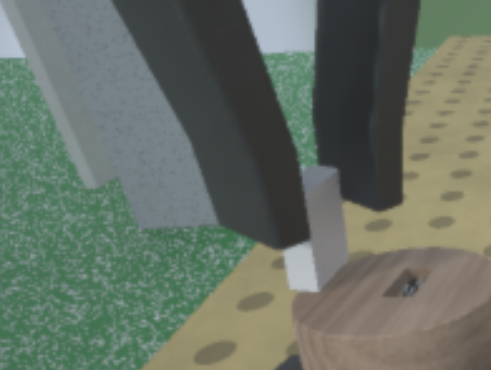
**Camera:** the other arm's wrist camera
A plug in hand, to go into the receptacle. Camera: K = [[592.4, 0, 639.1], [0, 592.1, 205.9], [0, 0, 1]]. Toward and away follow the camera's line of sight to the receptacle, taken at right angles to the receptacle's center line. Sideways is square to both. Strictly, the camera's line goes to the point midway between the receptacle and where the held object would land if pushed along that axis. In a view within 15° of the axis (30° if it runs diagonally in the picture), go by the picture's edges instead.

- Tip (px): [321, 274]
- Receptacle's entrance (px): [409, 281]
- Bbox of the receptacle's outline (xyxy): [380, 267, 434, 297]
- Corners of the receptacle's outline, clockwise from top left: [406, 267], [434, 267], [412, 297], [380, 297]
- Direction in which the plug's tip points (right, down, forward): [-0.10, 0.89, 0.44]
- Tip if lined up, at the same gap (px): [408, 276]
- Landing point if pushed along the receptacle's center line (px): [322, 279]

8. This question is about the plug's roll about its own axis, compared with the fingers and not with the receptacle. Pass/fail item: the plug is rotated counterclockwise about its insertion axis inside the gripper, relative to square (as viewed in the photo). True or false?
True

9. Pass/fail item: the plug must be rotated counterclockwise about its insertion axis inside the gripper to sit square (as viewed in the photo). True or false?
False

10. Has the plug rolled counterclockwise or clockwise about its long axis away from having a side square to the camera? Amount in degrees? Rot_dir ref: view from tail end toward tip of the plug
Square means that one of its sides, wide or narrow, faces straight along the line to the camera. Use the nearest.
Clockwise, 31°

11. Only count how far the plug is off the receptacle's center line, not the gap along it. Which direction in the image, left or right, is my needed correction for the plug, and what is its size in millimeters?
Right, 18.3 mm

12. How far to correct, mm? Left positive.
-18.3 mm

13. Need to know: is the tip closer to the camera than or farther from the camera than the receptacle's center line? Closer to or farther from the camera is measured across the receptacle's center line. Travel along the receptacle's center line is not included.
Farther

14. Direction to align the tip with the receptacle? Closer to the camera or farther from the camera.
Closer

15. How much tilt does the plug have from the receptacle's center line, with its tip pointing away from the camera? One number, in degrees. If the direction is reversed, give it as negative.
+9

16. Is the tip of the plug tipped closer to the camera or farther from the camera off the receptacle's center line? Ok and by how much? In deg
Farther, 9°
